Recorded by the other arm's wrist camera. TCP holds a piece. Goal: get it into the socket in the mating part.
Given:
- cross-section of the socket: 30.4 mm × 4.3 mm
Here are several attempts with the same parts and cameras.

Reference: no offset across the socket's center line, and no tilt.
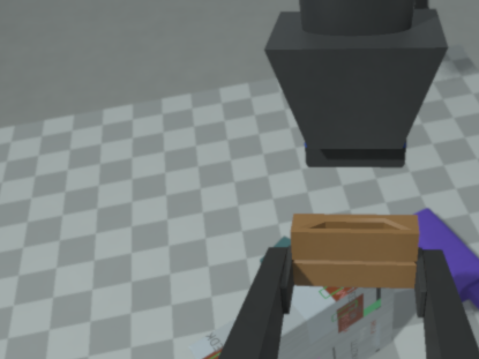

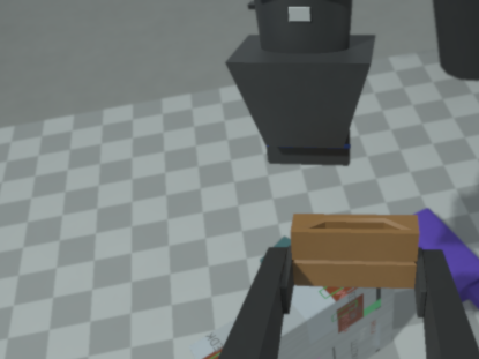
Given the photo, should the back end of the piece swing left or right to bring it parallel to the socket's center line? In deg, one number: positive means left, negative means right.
0
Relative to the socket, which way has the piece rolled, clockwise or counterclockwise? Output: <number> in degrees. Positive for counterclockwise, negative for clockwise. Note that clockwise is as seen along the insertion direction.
-3
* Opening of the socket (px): (354, 223)
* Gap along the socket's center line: 7.1 mm

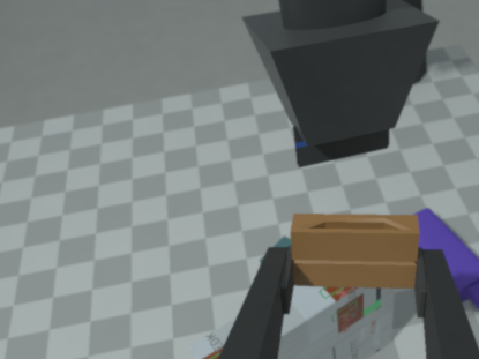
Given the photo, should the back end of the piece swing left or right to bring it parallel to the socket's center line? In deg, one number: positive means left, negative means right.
-2
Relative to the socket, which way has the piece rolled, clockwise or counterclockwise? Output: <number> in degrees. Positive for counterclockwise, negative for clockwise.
22
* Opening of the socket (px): (354, 223)
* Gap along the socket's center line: 22.4 mm
